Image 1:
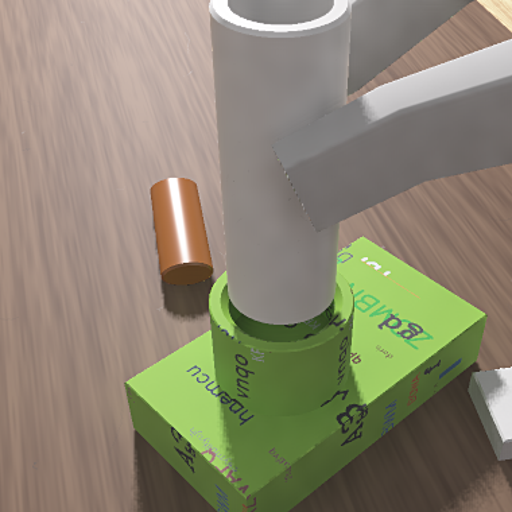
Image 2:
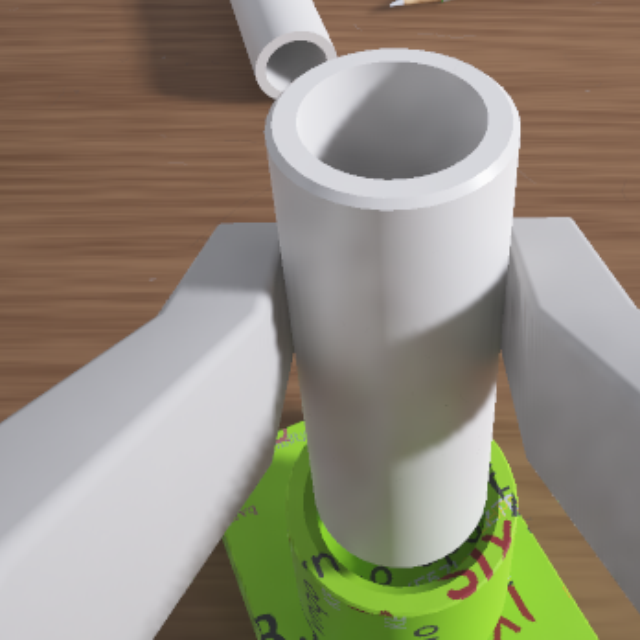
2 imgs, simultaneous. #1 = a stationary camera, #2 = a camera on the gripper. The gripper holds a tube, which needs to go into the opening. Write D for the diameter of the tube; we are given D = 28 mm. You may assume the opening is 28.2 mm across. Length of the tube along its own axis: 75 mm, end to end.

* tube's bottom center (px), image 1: (281, 286)
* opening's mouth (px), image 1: (281, 298)
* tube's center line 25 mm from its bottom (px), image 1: (281, 208)
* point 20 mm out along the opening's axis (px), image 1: (281, 238)
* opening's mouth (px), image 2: (401, 494)
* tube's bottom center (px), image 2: (400, 481)
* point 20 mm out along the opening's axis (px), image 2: (399, 425)
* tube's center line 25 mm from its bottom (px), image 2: (398, 389)
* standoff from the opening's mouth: 4.2 mm
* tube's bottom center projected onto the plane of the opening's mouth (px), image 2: (400, 494)
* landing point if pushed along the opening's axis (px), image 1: (281, 298)
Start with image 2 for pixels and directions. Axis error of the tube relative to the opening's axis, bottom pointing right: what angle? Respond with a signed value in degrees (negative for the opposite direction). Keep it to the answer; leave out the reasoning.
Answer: 0
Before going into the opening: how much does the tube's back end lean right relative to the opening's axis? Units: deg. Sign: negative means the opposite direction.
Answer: 0
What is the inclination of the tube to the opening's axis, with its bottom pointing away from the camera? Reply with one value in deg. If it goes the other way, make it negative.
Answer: 0
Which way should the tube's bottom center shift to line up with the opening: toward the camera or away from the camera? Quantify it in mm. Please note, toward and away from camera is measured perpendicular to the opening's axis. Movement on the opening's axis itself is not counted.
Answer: 0.0 mm
